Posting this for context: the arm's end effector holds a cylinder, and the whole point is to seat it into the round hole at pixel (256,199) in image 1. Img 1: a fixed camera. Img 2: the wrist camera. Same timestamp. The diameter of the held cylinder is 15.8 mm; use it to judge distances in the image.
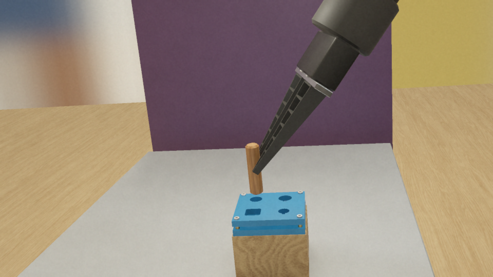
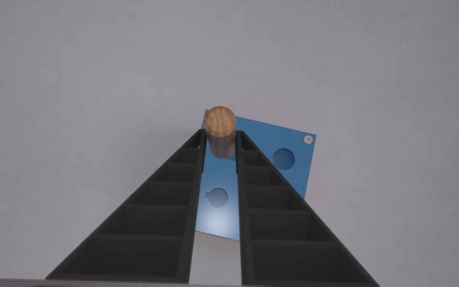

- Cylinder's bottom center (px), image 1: [256, 192]
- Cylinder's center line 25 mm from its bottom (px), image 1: [254, 173]
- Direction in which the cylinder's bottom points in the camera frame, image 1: [0.10, 0.94, 0.31]
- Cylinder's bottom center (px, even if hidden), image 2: [222, 147]
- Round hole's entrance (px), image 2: [283, 159]
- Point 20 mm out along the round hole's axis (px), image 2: [288, 153]
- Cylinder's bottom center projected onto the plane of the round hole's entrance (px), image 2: [221, 154]
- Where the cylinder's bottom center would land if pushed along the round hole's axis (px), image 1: [258, 213]

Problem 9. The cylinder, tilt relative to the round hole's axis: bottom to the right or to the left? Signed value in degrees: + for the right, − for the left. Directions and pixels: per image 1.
+0.6

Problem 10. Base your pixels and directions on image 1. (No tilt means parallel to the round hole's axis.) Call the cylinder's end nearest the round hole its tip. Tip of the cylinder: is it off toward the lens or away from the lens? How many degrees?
Away from the lens, 1.9°

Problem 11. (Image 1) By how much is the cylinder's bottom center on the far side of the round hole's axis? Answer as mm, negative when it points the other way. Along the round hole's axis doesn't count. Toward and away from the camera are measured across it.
-44.0
